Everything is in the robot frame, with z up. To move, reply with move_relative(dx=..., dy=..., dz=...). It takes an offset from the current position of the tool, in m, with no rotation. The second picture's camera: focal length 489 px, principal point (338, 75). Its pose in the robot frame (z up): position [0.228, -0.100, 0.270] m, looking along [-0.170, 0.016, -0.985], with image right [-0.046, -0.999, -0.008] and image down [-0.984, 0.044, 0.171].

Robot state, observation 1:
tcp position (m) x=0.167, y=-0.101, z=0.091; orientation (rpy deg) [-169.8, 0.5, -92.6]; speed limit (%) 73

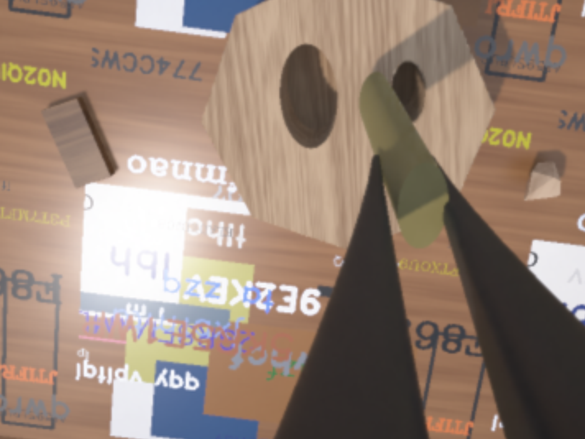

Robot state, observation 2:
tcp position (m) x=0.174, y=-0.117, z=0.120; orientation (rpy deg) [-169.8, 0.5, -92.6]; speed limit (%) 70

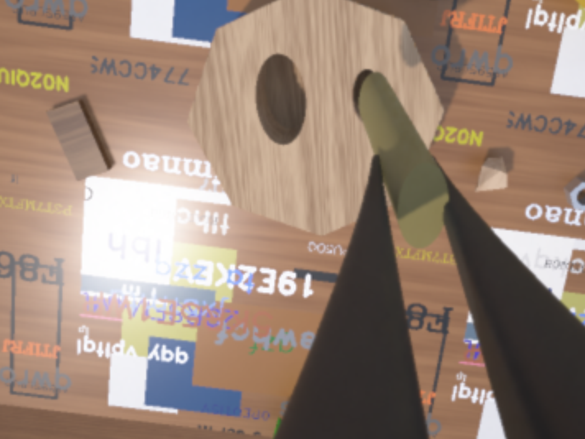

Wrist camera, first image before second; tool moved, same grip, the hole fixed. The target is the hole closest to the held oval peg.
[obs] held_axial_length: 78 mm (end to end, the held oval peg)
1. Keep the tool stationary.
move_relative(dx=0.000, dy=0.000, dz=0.000)
